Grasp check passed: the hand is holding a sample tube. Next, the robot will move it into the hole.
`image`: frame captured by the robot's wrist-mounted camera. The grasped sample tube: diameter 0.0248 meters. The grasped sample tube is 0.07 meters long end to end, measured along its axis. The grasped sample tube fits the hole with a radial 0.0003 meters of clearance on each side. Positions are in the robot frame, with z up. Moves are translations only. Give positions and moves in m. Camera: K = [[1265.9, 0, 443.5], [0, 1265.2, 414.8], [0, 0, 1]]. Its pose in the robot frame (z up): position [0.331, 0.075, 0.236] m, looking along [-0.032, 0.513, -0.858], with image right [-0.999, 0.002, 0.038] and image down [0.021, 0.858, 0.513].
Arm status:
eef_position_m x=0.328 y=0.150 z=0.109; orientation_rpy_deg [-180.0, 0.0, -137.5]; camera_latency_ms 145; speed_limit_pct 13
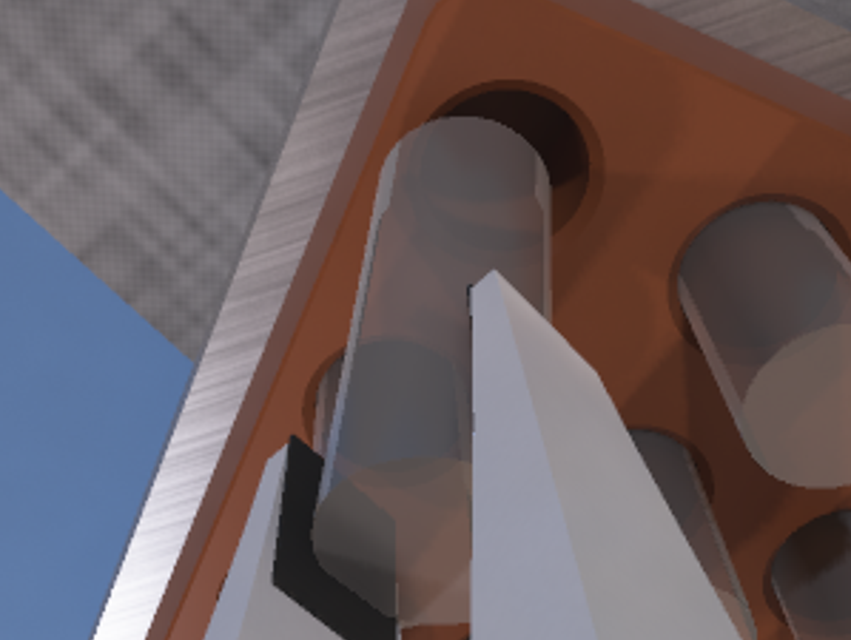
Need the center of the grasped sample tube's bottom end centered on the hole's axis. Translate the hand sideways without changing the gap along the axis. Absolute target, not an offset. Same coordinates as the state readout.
x=0.322 y=0.150 z=0.109
